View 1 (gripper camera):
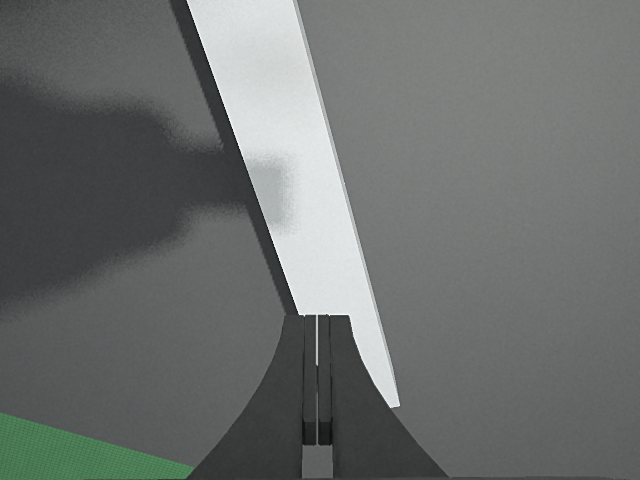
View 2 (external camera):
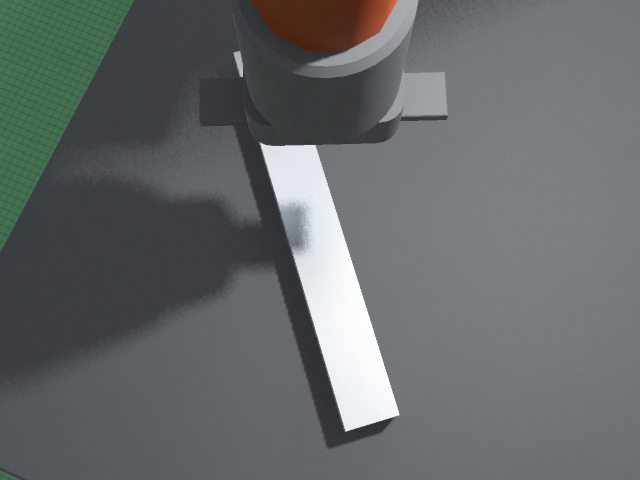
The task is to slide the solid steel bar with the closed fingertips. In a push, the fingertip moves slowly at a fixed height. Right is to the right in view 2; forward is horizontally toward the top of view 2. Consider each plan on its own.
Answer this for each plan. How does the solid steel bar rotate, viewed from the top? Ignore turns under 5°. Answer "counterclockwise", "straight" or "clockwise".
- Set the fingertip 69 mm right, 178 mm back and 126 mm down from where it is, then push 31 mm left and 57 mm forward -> straight
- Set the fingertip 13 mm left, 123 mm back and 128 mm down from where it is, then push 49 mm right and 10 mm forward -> counterclockwise
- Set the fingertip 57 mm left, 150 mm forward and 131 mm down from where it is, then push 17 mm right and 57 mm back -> straight
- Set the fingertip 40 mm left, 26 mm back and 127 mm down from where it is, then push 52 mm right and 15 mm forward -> clockwise
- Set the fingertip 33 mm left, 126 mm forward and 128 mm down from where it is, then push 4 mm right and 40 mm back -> straight
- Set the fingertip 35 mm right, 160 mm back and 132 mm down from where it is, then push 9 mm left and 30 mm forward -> straight
